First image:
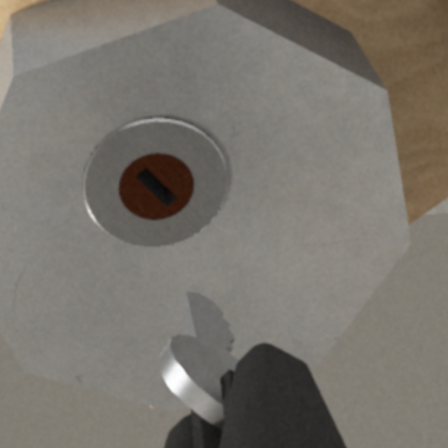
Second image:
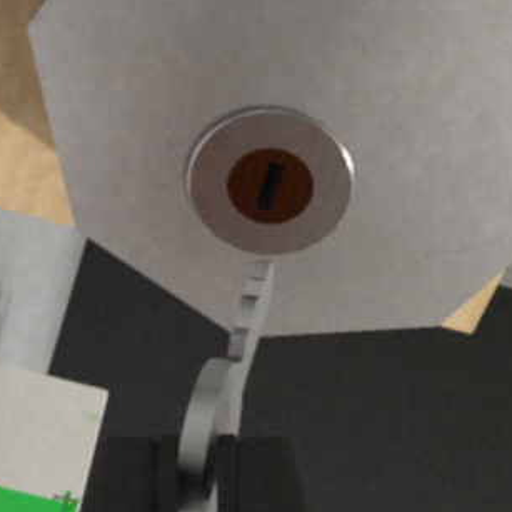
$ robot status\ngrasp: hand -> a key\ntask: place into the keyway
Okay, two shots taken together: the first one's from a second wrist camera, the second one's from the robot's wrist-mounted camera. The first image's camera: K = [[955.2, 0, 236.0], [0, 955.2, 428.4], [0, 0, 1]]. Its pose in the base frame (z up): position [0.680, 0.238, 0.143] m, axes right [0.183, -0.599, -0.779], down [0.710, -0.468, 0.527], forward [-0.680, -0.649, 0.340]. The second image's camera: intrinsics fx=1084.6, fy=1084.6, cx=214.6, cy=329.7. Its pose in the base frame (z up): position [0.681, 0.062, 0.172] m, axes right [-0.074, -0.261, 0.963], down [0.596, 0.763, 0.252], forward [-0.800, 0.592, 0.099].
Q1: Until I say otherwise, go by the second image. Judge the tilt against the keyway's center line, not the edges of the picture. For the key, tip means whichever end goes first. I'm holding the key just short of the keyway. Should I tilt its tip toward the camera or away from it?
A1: Away from the camera.
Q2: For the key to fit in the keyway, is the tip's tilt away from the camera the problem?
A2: No
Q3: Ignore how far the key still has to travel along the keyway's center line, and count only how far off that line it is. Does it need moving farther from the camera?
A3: Yes.
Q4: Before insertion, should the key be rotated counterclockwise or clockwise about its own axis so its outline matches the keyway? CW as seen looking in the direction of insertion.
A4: Clockwise
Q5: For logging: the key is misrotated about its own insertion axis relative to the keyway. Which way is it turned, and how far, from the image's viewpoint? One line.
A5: counterclockwise 15 degrees
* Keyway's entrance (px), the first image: (156, 187)
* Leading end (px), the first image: (202, 301)
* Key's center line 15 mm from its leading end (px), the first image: (211, 339)
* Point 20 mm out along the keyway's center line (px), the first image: (170, 247)
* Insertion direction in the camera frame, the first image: [-0.18, -0.71, 0.68]
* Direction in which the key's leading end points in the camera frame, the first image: [-0.13, -0.51, 0.85]
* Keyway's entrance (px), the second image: (270, 187)
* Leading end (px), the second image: (266, 266)
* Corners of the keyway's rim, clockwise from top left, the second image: (270, 160), (286, 165), (270, 212), (254, 207)
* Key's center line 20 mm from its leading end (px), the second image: (232, 372)
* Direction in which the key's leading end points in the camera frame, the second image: [0.25, -0.73, 0.64]
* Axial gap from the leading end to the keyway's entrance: 32.0 mm
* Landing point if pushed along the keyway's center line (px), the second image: (273, 160)
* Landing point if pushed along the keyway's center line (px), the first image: (176, 200)
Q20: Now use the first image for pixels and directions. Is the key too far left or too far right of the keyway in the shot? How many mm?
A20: Right, 3.1 mm
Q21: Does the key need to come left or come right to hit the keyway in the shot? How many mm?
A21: Left, 3.1 mm
